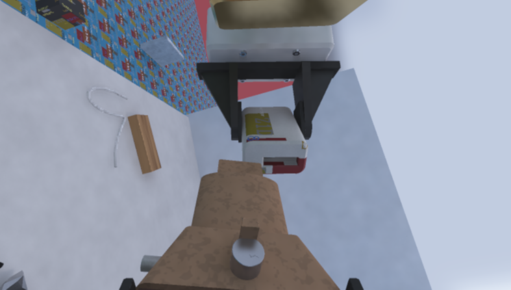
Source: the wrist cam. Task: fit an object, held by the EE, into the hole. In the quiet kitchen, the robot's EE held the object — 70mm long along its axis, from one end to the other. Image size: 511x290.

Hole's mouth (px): (280, 162)
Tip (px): (239, 165)
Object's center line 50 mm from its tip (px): (240, 275)
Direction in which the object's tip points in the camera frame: [0.01, -0.49, 0.87]
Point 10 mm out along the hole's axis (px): (283, 173)
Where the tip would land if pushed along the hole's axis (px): (239, 139)
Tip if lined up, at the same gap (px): (288, 189)
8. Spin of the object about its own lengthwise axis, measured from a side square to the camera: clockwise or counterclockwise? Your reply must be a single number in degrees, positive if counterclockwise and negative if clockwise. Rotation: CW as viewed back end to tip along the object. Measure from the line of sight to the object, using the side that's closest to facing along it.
-7
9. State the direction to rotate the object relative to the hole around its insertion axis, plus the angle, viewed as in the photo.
counterclockwise, 7°
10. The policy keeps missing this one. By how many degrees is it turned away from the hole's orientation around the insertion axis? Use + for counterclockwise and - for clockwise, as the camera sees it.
-7°
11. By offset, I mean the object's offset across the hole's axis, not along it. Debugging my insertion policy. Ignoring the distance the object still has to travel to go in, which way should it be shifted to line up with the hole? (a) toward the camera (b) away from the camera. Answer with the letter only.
b
